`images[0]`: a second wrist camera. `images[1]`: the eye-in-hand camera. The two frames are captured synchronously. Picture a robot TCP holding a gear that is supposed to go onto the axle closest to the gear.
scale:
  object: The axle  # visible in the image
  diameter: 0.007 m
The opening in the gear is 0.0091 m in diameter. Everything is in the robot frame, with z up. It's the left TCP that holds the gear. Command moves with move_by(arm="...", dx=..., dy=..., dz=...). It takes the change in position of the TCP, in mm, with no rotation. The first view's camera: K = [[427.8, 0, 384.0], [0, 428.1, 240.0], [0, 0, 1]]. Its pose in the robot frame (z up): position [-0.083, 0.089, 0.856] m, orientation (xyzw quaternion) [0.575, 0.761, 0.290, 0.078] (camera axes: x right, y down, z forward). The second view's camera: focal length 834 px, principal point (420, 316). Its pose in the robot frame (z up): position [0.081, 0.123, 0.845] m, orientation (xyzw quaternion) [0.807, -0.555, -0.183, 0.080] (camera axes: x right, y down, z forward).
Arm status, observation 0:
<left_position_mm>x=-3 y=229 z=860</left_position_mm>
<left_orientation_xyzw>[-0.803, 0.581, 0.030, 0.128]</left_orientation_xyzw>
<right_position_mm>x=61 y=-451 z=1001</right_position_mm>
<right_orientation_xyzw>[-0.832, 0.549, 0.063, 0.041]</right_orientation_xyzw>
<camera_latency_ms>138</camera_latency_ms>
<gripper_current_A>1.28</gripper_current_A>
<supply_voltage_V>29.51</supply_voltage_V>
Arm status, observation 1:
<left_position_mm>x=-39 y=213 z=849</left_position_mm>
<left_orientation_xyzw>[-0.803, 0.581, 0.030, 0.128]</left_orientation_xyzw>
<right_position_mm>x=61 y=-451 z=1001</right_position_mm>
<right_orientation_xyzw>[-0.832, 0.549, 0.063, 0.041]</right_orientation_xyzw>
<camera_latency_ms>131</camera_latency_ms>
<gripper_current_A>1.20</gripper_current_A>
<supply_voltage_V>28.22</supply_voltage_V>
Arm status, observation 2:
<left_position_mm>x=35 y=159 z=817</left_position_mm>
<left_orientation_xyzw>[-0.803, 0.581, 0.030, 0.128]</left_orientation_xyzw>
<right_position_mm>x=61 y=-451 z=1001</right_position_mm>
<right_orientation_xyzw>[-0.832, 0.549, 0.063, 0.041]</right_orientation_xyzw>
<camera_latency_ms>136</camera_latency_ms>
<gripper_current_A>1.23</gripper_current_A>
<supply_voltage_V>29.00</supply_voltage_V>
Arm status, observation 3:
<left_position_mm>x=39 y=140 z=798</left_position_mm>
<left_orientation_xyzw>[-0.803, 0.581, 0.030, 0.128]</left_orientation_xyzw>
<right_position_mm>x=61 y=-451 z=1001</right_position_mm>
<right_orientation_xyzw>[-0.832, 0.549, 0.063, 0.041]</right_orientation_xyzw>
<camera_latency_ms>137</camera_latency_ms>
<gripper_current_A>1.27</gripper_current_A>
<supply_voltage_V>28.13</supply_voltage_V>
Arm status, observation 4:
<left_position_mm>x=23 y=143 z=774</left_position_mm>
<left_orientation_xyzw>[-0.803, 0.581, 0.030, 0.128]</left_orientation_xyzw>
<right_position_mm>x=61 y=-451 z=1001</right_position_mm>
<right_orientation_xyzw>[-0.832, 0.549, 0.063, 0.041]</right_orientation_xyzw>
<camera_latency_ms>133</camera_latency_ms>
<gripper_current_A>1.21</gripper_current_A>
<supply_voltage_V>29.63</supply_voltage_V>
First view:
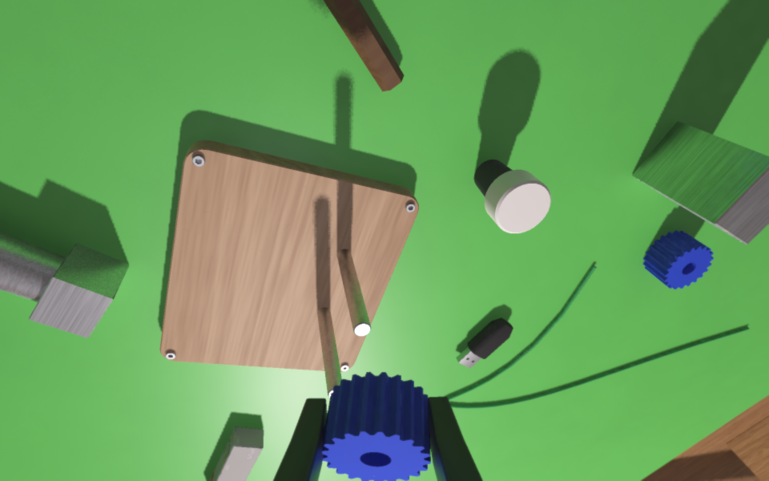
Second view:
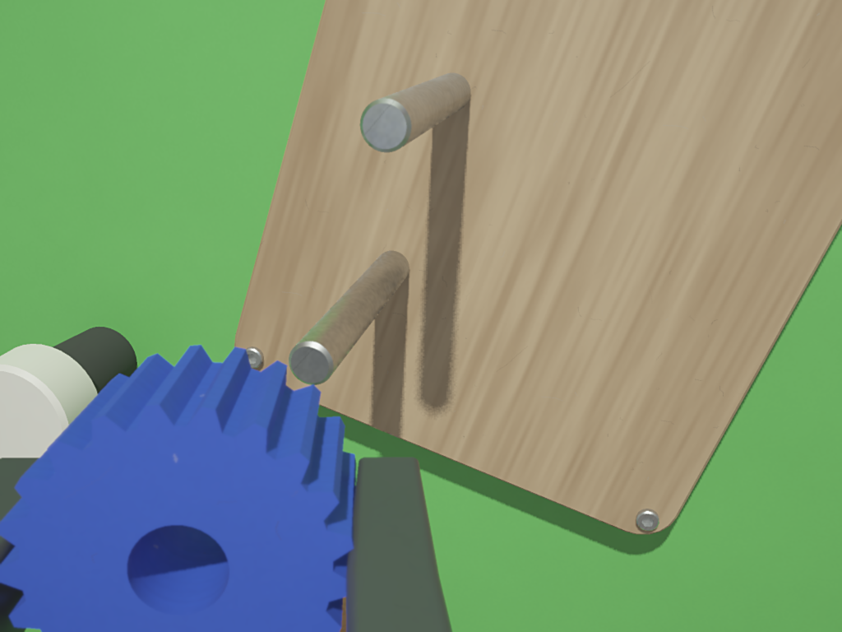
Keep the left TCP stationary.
move_by(arm="left", dx=0, dy=0, dz=0)
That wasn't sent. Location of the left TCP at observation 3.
x=39 y=140 z=798
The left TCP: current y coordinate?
143
